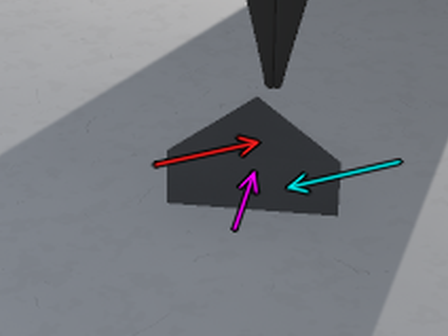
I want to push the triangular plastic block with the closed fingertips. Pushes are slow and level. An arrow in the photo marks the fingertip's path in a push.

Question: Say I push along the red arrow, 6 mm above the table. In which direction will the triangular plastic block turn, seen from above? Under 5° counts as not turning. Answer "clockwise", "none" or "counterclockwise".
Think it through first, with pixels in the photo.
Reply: The push goes from (155, 164) to (257, 142).
In the photo, it goes mostly right.
The center of mass is at (253, 161). Projected to the push's height, it's at (253, 174).
The push's line passes above the center of mass.
Pushing right, above the center of mass, turns it clockwise.
Answer: clockwise
